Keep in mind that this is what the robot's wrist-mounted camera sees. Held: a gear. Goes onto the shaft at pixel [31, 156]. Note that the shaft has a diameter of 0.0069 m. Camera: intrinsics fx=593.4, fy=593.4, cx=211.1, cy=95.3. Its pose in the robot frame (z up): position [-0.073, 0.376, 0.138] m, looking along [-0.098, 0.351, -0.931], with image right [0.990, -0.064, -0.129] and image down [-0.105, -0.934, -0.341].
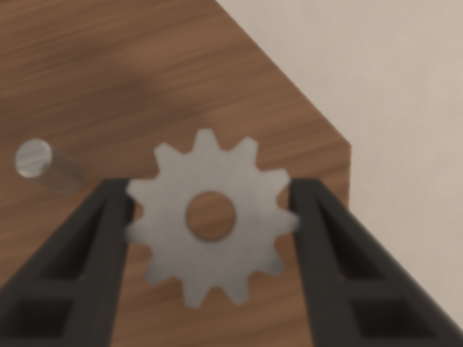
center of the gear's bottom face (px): [210, 214]
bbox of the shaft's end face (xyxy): [15, 141, 46, 172]
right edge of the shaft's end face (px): [46, 156]
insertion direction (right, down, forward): [0.13, 0.34, 0.93]
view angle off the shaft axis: 28 deg
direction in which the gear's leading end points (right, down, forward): [0.00, 0.16, 0.99]
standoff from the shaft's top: 2.9 mm
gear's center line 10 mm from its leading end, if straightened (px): [201, 203]
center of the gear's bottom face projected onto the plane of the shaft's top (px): [213, 217]

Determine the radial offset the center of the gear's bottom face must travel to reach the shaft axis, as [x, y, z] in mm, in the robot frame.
[-31.1, 13.0, 0.0]

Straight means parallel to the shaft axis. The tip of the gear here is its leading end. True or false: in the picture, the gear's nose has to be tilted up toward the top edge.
False

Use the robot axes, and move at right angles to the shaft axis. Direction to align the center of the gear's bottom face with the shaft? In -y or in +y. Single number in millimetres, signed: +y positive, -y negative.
13.0

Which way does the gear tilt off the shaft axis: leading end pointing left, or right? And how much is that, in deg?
left, 7 deg

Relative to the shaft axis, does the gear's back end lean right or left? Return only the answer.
right

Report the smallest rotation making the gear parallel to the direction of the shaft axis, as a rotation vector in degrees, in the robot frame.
[-11, -7, 0]

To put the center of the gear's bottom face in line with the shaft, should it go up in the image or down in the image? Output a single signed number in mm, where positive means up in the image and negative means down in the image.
11.0

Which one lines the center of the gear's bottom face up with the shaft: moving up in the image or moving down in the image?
up

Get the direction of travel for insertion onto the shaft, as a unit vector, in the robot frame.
[0.00, 0.00, -1.00]
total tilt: 13 deg
